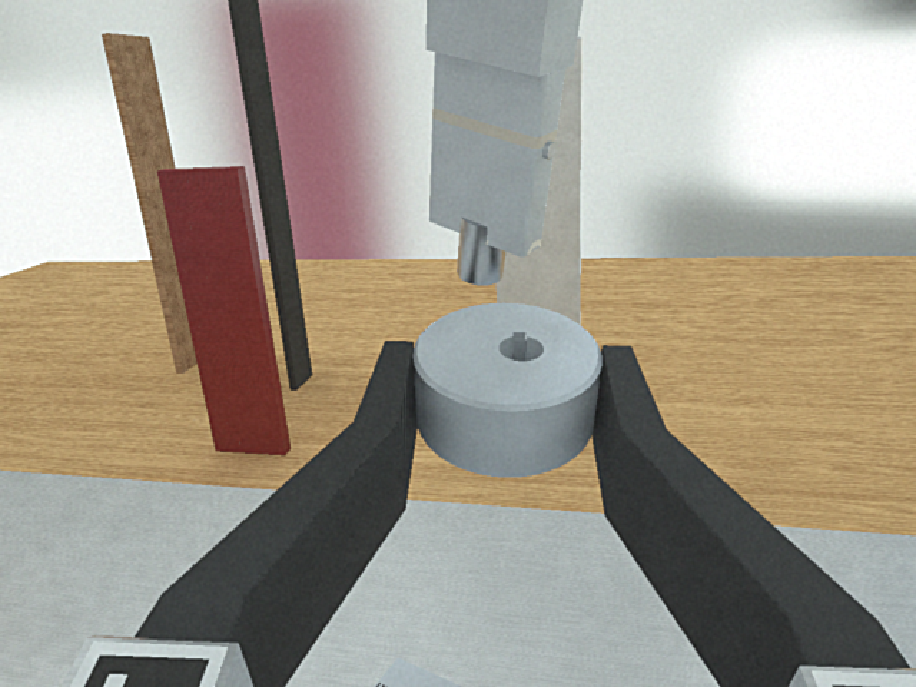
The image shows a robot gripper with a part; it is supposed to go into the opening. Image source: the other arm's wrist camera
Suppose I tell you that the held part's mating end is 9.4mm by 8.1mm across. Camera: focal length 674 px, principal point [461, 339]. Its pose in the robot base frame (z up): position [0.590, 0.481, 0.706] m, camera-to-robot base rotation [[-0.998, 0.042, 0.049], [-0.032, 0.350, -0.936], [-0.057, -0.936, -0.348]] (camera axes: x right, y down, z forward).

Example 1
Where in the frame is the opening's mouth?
[521, 348]
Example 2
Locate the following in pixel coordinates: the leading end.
[479, 274]
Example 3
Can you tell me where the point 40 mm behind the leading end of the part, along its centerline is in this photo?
[501, 23]
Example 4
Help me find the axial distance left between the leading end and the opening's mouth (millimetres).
16.3 mm
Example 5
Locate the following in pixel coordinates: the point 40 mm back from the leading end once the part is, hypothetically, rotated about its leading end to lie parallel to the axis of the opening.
[482, 20]
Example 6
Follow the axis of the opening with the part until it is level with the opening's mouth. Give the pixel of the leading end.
[479, 352]
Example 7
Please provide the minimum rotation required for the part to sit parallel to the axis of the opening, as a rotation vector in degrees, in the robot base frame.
[2, 4, -1]
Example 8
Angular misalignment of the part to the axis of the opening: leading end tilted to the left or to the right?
left
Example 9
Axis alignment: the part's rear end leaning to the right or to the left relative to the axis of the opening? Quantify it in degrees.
right, 4°
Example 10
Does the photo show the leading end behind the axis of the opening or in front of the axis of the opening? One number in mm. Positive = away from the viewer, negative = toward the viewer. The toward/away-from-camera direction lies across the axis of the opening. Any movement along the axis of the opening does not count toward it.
-1.7
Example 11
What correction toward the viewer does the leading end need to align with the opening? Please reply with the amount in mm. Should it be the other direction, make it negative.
-1.7
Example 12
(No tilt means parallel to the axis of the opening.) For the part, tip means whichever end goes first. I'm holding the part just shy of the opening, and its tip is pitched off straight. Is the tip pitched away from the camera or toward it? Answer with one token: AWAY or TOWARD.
AWAY
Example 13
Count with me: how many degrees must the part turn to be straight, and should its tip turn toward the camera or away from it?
2 degrees, toward the camera.
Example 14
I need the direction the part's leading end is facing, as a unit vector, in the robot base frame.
[0.12, -0.26, -0.96]
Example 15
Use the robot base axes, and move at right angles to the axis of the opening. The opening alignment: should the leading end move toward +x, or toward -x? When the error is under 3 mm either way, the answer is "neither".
-x
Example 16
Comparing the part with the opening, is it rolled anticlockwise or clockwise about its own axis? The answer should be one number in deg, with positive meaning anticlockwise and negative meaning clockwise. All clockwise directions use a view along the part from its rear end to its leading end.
-36
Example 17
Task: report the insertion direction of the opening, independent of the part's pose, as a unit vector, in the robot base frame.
[0.06, -0.22, -0.97]
